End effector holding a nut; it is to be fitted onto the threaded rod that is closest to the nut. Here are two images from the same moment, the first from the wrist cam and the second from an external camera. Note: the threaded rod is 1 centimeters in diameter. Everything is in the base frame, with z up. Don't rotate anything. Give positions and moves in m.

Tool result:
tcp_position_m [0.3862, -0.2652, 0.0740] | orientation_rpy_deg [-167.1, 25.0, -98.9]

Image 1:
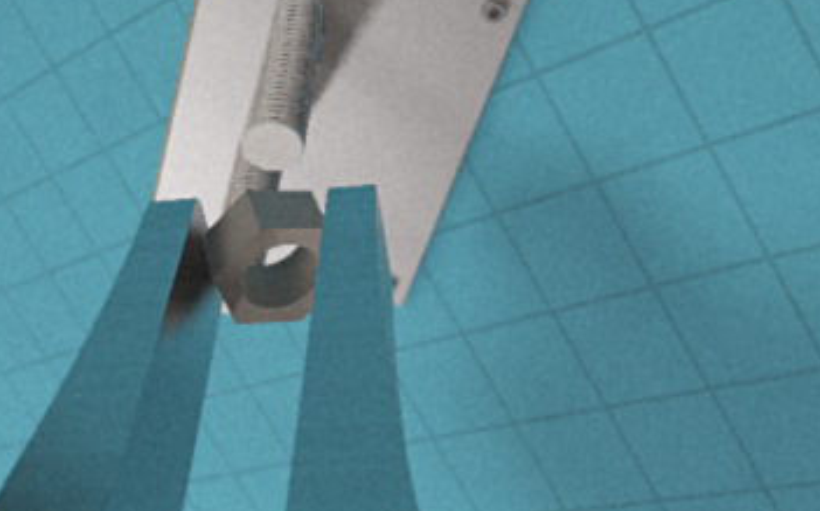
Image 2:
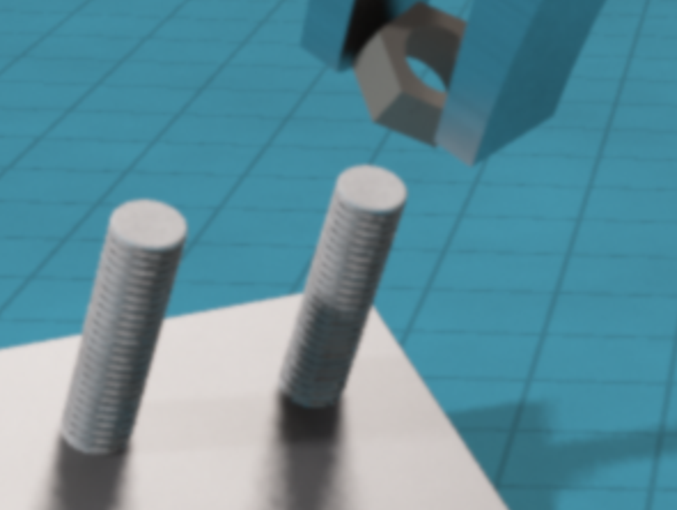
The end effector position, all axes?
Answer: [0.3862, -0.2652, 0.0740]
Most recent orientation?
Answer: [-167.1, 25.0, -98.9]
